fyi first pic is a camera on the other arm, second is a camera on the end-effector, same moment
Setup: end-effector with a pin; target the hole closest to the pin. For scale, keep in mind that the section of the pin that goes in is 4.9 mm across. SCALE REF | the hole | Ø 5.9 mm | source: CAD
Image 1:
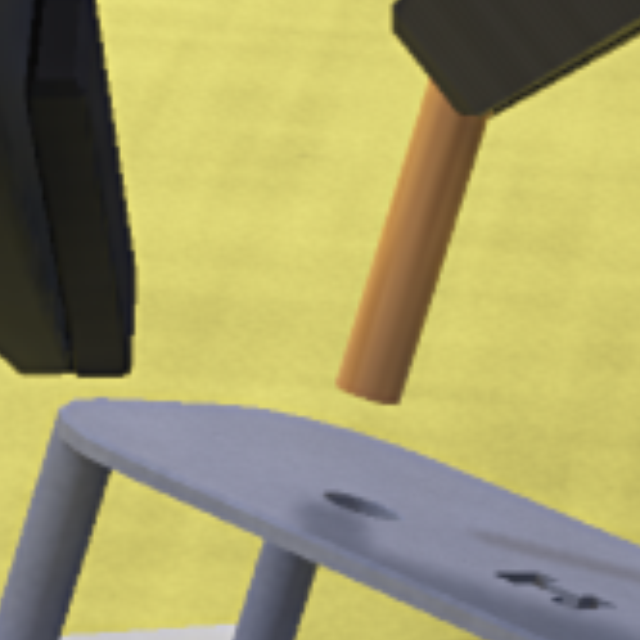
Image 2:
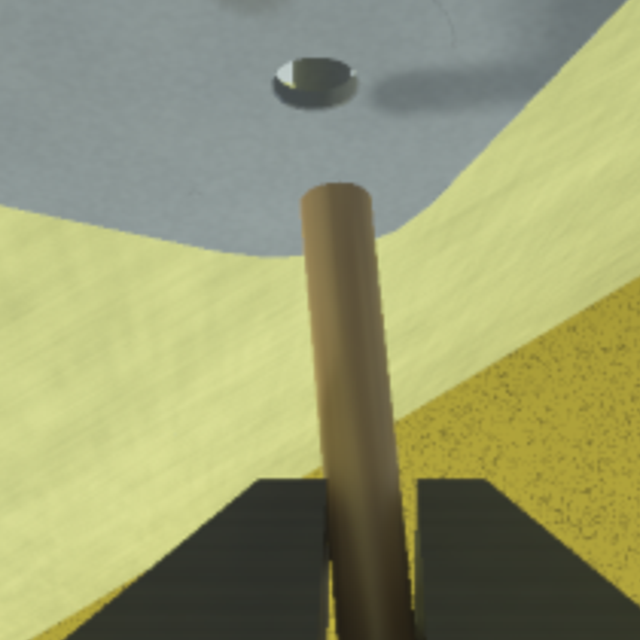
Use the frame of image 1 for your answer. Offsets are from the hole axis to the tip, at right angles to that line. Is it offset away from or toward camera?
Toward

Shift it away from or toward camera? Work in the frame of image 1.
Away

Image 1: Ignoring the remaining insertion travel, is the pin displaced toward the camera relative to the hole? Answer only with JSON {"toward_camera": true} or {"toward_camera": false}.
{"toward_camera": true}

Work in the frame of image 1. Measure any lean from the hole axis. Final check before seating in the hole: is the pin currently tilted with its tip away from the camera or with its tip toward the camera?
It is tilted with its tip 3° away from the camera.

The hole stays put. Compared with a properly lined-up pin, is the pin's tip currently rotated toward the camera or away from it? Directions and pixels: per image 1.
The tip is rotated 3° away from the camera.

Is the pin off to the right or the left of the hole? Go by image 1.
It's off to the left.

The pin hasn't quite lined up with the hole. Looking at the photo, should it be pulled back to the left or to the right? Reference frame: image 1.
It should be pulled back to the right.
